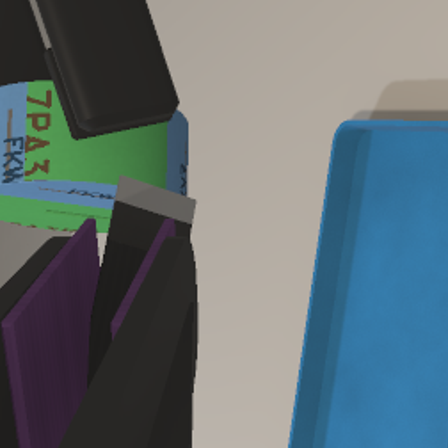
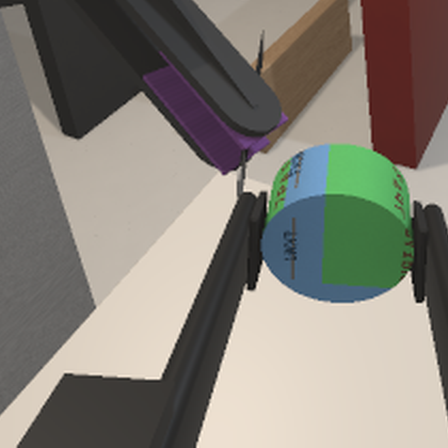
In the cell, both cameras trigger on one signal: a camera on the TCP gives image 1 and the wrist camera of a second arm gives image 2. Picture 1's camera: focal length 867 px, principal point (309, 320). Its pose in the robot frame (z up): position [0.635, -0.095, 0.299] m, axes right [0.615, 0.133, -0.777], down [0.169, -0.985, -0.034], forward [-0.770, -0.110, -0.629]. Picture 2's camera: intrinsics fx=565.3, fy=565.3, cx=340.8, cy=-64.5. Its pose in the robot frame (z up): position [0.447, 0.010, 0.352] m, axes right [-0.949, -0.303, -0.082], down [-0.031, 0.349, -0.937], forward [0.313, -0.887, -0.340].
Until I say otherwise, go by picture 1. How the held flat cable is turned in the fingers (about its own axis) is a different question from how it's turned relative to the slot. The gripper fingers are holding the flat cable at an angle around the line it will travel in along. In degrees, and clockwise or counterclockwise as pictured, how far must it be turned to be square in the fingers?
30 degrees, counterclockwise
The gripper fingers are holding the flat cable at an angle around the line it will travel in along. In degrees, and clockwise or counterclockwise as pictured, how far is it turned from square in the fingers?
30 degrees, clockwise
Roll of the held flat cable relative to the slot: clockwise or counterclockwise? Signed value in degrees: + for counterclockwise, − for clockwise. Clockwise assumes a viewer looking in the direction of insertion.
+2
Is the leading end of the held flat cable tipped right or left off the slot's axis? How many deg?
9° right
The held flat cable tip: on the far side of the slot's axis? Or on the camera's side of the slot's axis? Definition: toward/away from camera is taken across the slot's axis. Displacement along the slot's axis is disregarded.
Camera's side
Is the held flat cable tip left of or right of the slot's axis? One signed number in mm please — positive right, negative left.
+11.6
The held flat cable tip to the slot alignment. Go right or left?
Left
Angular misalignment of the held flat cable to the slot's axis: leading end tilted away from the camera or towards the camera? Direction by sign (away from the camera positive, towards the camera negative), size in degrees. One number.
+6
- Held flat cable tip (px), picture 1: (158, 188)
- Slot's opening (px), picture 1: (85, 216)
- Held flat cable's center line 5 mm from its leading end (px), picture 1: (152, 219)
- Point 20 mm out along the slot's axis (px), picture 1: (81, 327)
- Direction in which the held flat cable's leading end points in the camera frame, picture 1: [0.13, -0.96, 0.26]
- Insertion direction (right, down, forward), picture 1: [0.00, -0.99, 0.12]
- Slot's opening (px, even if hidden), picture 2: (354, 203)
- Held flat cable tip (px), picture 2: (238, 192)
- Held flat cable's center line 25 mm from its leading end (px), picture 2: (250, 117)
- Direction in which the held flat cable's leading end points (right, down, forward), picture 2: [0.00, 0.55, -0.83]
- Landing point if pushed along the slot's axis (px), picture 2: (236, 199)
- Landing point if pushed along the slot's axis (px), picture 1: (159, 174)
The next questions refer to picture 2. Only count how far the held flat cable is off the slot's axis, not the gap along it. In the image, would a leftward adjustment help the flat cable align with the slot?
No
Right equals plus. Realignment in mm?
31.3 mm
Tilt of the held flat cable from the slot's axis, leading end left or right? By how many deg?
4° right
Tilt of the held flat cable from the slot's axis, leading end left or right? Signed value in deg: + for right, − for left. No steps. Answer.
+4
